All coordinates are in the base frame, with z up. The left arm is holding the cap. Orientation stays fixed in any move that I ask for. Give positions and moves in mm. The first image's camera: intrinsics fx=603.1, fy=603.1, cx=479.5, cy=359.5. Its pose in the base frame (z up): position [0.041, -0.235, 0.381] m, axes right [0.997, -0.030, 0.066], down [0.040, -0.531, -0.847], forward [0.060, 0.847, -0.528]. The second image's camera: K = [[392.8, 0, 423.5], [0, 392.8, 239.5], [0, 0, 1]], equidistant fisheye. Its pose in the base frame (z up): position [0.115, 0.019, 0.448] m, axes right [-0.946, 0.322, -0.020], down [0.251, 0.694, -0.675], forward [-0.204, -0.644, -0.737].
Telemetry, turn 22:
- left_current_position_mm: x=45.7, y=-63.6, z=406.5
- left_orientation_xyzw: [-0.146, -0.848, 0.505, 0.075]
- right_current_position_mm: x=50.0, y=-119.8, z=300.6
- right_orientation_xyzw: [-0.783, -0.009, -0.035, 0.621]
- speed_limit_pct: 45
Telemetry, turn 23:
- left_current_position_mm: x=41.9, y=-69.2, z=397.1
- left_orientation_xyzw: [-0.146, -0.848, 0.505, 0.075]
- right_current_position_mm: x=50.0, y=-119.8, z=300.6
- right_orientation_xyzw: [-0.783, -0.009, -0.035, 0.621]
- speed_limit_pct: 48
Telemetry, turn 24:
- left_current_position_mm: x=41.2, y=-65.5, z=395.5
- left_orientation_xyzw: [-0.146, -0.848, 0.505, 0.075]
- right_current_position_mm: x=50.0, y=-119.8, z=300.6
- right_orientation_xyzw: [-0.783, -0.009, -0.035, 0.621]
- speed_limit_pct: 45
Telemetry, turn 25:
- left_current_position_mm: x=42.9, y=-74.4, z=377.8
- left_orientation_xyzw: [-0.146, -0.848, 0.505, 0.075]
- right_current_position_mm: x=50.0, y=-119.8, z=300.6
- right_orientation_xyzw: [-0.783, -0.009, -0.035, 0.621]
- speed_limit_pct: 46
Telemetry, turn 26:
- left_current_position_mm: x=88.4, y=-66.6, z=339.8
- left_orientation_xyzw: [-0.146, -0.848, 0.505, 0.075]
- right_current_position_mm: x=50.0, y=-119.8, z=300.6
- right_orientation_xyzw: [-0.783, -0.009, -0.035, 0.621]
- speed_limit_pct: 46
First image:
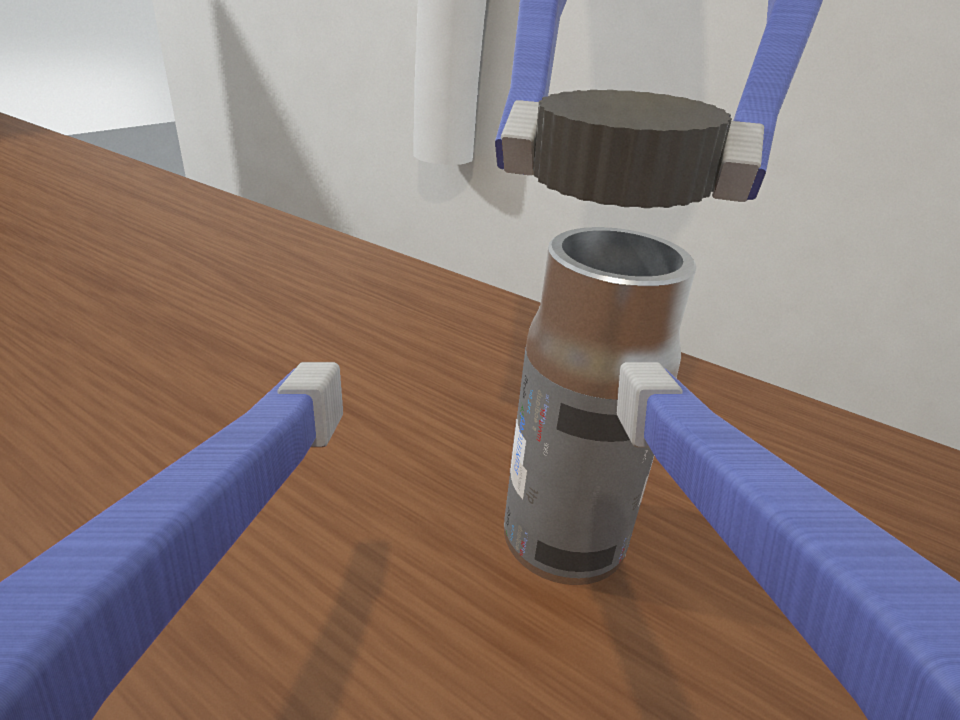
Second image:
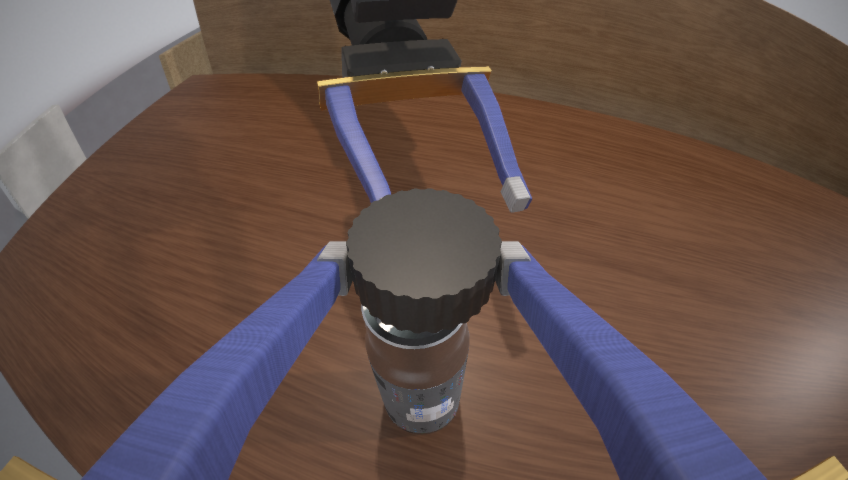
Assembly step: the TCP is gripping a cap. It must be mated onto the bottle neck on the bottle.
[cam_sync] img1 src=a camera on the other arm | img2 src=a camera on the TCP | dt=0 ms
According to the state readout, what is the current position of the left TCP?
x=88.4, y=-66.6, z=339.8
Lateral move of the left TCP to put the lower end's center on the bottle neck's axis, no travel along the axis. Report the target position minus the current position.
x=3.2, y=-3.7, z=0.0
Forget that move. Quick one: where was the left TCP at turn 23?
x=41.9, y=-69.2, z=397.1
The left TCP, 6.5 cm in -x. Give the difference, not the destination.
x=-65.0, y=0.0, z=0.0
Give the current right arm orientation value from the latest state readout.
[-0.783, -0.009, -0.035, 0.621]
